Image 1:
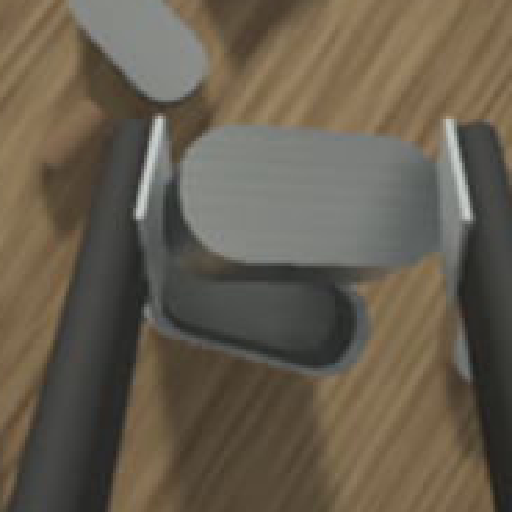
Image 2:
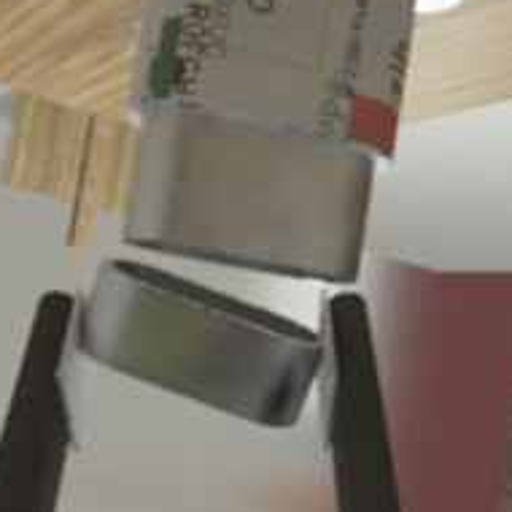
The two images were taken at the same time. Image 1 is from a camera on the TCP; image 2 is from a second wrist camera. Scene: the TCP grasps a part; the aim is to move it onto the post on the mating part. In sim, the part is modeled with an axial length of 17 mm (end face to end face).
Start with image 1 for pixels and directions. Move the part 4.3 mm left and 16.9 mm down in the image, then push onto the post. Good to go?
No. Tilt the part's tail end 11.5 deg left and 14.3 deg down in the image, pivoting on its leading end. Roll it 15.4 deg clockwise, as seen from its tail end. Then make that move, and push it straight on.
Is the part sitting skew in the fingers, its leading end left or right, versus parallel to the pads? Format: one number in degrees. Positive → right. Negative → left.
-20.4
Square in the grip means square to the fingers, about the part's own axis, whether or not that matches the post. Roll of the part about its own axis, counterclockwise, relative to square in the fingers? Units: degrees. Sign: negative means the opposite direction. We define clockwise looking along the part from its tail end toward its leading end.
+3.4
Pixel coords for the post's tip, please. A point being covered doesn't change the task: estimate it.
(260, 309)
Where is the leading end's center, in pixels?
(286, 221)
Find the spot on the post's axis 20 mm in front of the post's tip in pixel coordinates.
(273, 320)
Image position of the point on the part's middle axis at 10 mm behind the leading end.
(305, 207)
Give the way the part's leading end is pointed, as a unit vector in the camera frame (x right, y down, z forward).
[-0.33, 0.29, 0.90]
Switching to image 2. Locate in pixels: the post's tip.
(241, 262)
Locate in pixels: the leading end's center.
(216, 300)
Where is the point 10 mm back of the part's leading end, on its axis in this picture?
(199, 345)
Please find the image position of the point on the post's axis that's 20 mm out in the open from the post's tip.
(223, 372)
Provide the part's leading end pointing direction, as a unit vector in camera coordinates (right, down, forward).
[0.35, -0.92, -0.19]
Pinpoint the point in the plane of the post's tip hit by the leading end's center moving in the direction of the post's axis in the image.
(221, 269)
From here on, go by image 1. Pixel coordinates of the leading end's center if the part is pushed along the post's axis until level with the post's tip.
(282, 221)
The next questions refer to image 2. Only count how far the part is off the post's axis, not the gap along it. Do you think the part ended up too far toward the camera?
No
